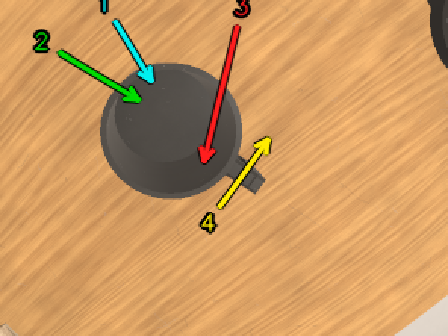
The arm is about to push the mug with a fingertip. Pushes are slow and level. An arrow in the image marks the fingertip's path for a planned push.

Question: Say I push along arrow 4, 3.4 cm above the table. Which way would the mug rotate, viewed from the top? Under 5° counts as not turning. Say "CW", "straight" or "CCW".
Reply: CCW
